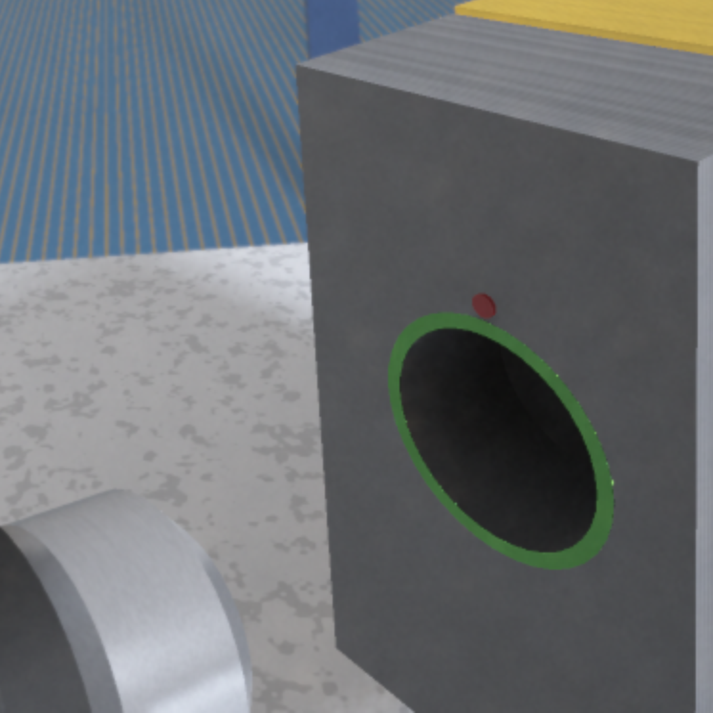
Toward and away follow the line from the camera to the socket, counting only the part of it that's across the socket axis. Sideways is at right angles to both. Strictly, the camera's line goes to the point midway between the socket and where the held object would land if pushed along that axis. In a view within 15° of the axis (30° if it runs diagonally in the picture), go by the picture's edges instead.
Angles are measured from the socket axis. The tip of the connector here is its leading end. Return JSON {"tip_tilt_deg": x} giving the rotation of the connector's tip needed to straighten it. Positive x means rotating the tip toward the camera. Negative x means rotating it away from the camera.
{"tip_tilt_deg": 6}
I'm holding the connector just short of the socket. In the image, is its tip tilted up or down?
Down
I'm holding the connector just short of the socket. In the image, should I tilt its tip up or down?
Up
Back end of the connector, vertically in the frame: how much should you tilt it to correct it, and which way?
6°, down
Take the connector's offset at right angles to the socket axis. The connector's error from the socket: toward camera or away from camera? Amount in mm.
Toward camera, 4 mm.
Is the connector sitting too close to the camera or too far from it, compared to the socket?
Too close
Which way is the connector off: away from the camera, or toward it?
toward
